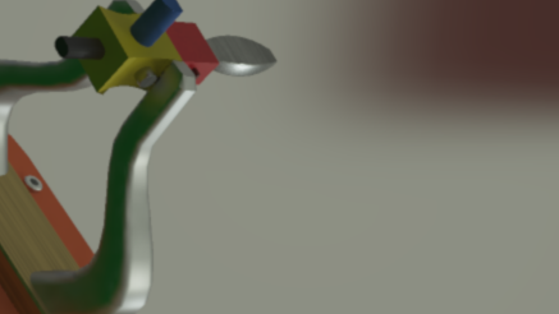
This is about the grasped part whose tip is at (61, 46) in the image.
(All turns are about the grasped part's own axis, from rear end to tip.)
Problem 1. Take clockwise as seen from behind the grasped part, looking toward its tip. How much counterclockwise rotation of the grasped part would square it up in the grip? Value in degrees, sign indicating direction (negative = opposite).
-7.7
